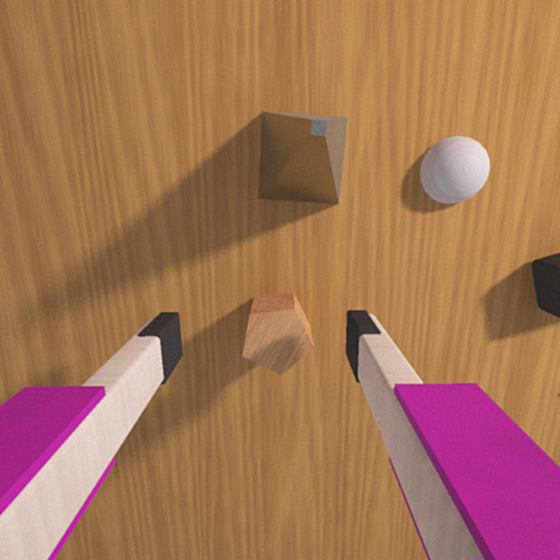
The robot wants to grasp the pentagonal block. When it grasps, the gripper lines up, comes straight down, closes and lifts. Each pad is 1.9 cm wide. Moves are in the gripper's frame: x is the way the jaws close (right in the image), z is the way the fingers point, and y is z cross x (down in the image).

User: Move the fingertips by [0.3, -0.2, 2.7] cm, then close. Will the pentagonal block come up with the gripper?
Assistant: Yes

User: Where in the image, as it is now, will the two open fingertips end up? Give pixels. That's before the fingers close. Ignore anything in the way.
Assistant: [201, 311] and [343, 309]

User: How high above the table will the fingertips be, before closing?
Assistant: 2.6 cm

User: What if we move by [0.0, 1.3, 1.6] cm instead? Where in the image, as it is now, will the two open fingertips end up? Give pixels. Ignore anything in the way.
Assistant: [192, 346] and [339, 344]

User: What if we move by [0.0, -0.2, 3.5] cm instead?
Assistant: [198, 305] and [335, 304]

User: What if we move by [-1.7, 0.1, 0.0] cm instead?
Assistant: [144, 337] and [308, 336]

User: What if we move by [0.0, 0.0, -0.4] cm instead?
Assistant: [178, 338] and [347, 336]

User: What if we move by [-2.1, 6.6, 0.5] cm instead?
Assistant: [153, 453] and [299, 452]
